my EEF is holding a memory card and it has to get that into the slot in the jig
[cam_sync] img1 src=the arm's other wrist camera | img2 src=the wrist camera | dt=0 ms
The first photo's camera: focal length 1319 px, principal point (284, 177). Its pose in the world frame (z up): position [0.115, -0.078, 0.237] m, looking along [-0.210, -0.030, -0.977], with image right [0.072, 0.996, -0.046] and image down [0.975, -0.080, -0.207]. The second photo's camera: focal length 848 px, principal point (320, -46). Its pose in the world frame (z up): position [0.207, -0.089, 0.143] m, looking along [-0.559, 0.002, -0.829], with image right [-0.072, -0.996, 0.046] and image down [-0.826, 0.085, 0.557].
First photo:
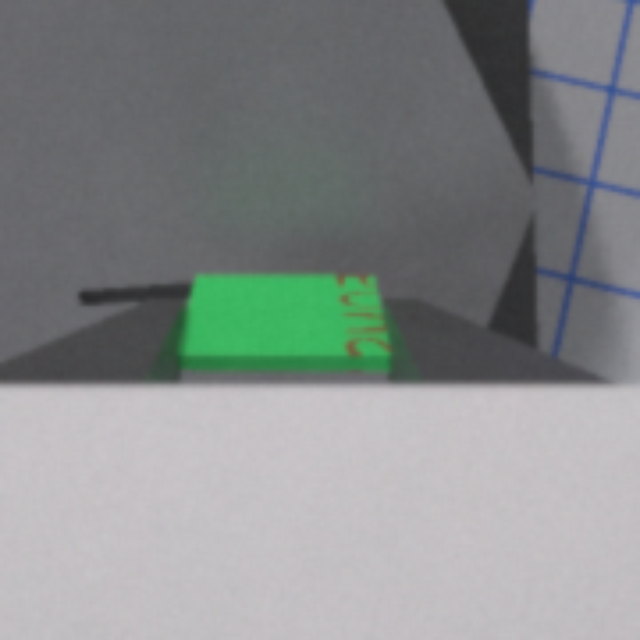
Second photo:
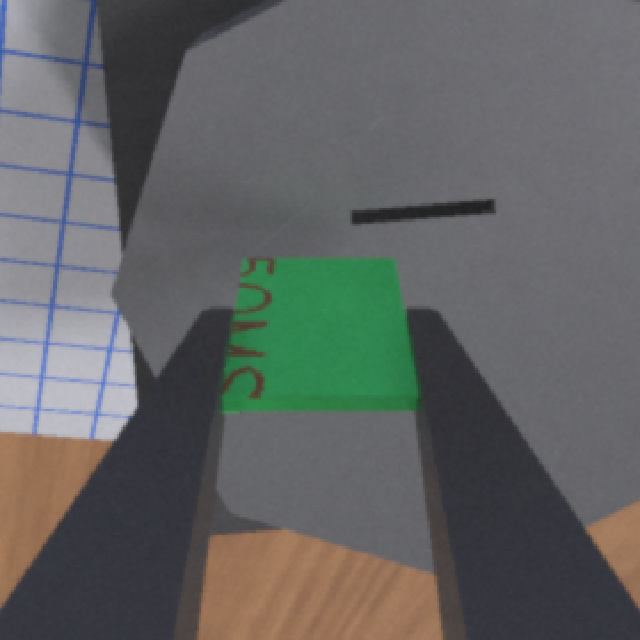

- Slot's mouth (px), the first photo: (163, 292)
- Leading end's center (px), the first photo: (285, 282)
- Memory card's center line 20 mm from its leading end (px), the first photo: (284, 328)
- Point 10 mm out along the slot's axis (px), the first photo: (156, 321)
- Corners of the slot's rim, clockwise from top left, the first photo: (78, 290), (247, 277), (249, 293), (80, 306)
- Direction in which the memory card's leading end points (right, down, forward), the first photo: [0.00, -0.20, 0.98]
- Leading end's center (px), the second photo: (319, 263)
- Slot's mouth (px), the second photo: (422, 212)
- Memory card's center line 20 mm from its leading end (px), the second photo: (319, 343)
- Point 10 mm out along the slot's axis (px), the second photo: (430, 235)
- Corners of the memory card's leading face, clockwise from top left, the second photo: (243, 257), (395, 257), (394, 269), (243, 269)
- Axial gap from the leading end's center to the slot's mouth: 8.5 mm
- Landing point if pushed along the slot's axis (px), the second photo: (319, 242)
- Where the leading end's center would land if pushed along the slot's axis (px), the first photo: (285, 259)

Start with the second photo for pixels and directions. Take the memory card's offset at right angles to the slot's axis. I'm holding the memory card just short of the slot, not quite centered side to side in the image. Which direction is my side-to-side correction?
Rightward.

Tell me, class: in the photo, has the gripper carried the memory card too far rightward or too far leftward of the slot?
It has carried it too far leftward.

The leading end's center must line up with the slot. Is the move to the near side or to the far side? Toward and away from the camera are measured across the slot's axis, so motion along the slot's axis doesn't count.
Near side

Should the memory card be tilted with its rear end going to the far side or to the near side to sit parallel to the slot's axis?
Near side

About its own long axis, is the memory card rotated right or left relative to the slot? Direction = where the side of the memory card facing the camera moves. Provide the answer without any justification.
Right

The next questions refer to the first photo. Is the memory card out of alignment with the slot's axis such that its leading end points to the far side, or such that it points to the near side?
Far side

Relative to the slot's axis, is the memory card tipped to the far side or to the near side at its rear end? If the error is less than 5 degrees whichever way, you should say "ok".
Near side

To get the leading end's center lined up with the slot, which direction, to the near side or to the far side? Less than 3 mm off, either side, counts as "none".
Far side
